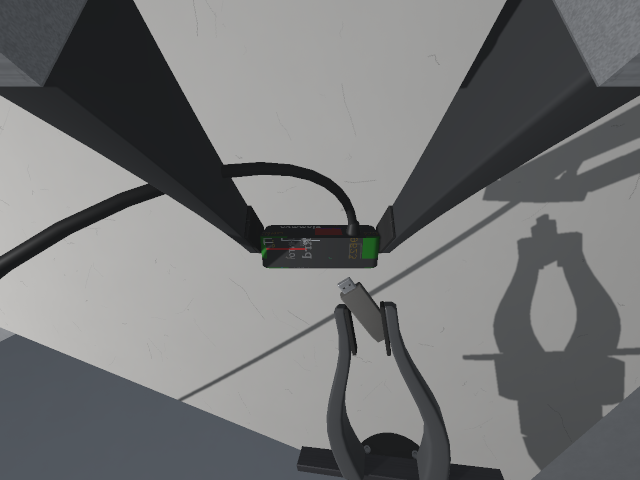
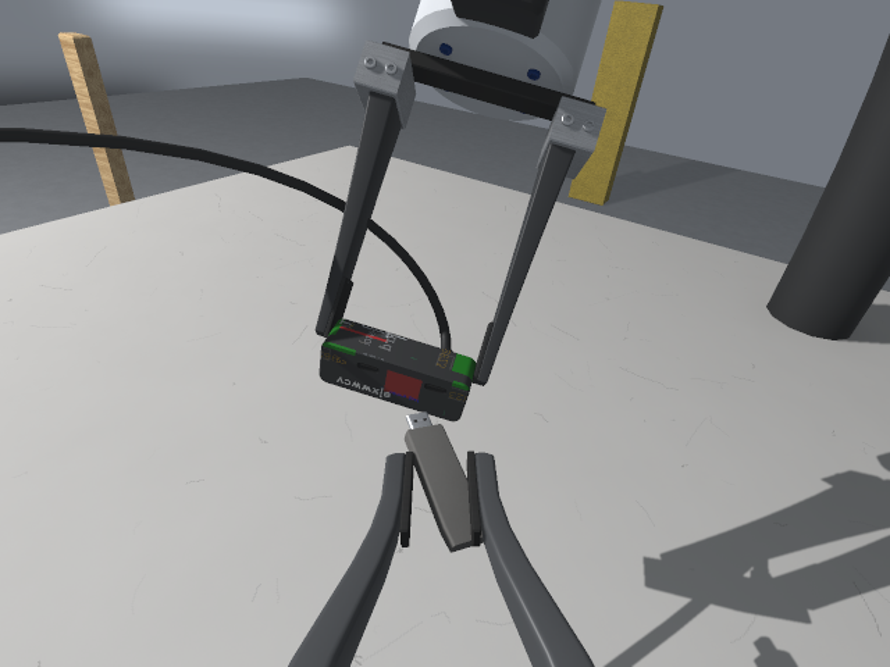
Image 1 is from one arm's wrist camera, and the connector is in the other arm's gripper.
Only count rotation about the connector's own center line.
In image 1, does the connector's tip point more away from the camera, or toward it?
Toward
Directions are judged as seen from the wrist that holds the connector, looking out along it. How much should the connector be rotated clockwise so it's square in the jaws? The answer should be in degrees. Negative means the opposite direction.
-14
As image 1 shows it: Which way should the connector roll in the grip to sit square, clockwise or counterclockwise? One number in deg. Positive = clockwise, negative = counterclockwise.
14
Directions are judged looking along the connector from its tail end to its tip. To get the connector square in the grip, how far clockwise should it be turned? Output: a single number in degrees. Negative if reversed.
-14
